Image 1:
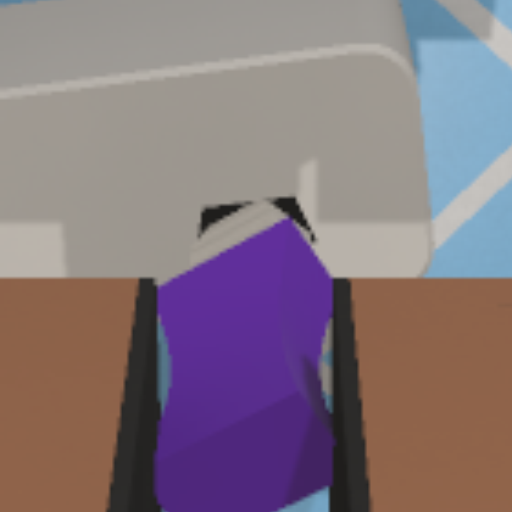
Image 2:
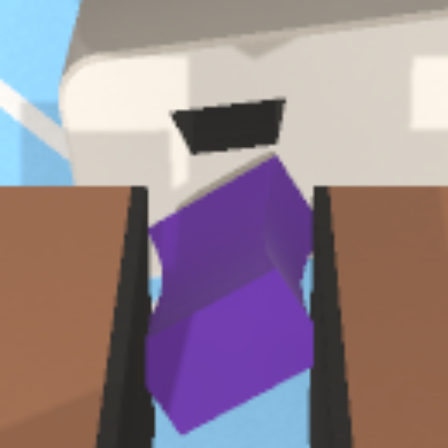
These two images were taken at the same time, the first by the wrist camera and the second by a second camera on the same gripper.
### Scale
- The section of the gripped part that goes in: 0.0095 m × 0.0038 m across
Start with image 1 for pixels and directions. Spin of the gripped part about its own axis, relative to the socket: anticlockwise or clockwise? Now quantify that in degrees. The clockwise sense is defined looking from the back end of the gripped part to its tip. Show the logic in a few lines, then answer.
Across its tip, its midline runs from [211, 240] to [276, 206]
Matched to the socket, that would run from [206, 228] to [281, 218]
So it's rolled about 24° anticlockwise
Answer: Anticlockwise, 24°

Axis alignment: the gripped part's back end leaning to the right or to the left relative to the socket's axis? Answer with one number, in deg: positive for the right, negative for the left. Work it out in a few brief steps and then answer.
Tip at [243, 223]
30 mm back along its center line: [246, 458]
If it were straight, that would be at [239, 422]
The difference has a component of 7.9 px to the right
At about 15.7 px/mm, that's 7.9 / 15.7 = 0.5 mm
Its back end leans asin(0.5 / 30) = 1° that way, so its tip points to the left
Answer: 1

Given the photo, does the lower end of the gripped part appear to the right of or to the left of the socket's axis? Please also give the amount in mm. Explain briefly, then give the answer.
Tip at [243, 223], socket at [252, 225]
Gap along the axis ≈ 5.5 mm
Pushed straight in, it lands at [244, 195]
Its miss has a component of 8.4 px to the left
Scale that way ≈ 12.33 px/mm
Offset = 8.4 / 12.33 = 0.7 mm
Answer: Left, 0.7 mm

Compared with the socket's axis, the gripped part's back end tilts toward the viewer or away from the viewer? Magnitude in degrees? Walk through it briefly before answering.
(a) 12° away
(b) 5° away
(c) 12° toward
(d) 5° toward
If it were straight, the gripped part would be seen about 25° from end-on
It's seen about 30° from end-on
Its back end leans 30 - 25 = 5° away from the viewer, so its tip points toward the viewer
Answer: b

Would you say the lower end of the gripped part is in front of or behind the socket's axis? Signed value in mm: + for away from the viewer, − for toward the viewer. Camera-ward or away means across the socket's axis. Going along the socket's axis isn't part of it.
-2.7

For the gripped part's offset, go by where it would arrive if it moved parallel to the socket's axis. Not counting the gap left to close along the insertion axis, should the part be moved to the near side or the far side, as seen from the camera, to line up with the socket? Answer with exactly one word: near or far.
far
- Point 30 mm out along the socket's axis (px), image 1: [249, 415]
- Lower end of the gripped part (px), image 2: [237, 184]
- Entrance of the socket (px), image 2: [230, 127]
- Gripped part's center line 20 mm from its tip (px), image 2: [232, 282]
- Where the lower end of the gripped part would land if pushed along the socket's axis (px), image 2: [238, 156]
